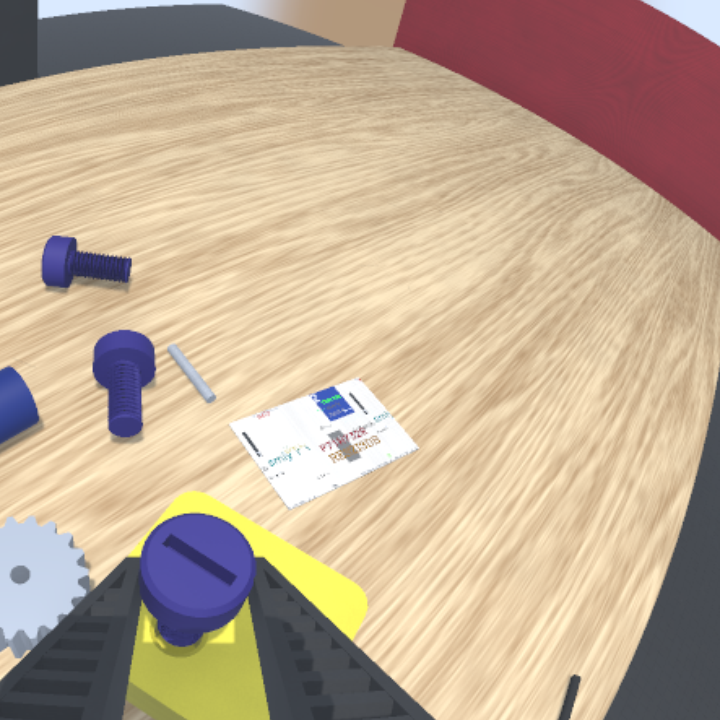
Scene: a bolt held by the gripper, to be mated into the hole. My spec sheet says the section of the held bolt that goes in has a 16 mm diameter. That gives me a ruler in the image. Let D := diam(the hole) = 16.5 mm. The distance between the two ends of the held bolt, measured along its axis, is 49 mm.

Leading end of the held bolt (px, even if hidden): [181, 625]
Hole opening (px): [179, 629]
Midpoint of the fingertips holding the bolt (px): [195, 574]
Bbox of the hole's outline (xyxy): [155, 607, 203, 652]
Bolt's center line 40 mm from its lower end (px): [195, 575]
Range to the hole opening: 20.1 cm
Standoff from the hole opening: 3.7 mm
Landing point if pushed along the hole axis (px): [179, 629]
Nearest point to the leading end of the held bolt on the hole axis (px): [180, 625]
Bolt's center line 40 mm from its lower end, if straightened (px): [195, 575]
